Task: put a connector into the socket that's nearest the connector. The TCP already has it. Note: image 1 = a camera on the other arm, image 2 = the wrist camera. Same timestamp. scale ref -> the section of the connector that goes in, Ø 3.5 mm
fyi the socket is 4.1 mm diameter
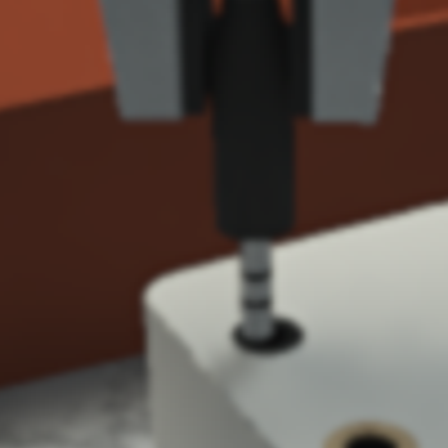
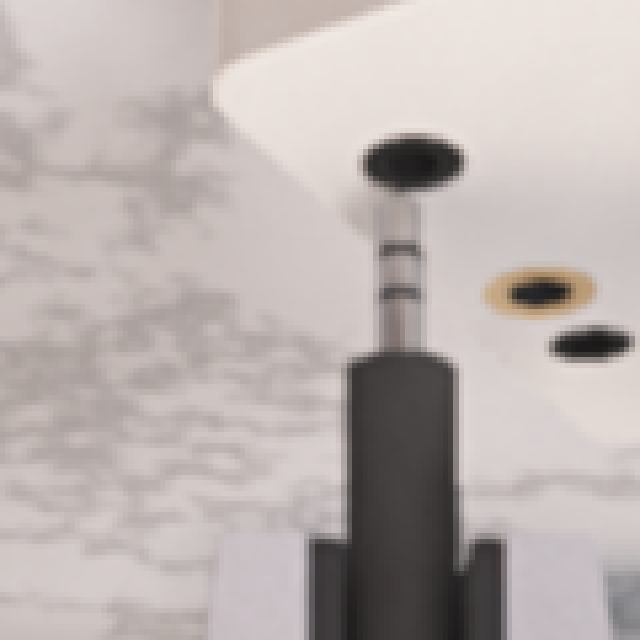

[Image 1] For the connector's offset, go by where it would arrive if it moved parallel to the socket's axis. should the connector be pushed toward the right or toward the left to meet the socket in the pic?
toward the right
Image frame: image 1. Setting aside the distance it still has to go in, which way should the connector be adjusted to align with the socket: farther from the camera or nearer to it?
Farther
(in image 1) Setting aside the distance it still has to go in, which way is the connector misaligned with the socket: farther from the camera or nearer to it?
Nearer
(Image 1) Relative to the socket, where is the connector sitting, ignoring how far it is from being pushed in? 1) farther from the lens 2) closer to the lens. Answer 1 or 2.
2
